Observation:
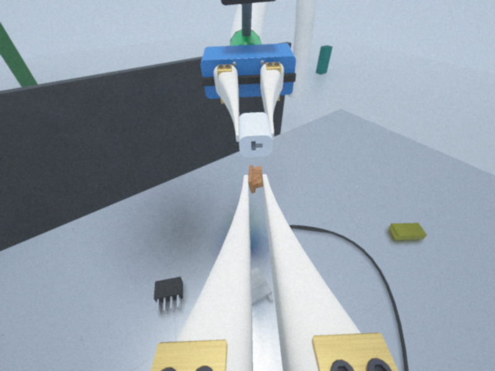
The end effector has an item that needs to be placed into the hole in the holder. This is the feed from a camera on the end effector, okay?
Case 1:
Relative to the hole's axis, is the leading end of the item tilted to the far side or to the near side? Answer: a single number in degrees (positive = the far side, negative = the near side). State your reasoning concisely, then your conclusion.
Leading end at x=256, y=168
30 mm back along its center line: x=256, y=182
If it were straight, that would be at x=259, y=198
The difference has a component of 12.8 px to the near side
At about 1.0 px/mm, that's 12.8 / 1.0 = 12.8 mm
Its back end leans asin(12.8 / 30) = 25° that way, so its leading end points to the far side
Final answer: 25
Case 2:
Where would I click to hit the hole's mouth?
x=257, y=146
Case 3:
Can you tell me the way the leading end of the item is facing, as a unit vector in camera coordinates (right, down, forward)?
[0.02, -0.38, 0.92]
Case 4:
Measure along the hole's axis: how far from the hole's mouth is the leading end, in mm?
27.1 mm
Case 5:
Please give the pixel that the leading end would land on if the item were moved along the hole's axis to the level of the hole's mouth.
x=254, y=147
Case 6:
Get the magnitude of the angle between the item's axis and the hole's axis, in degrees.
25
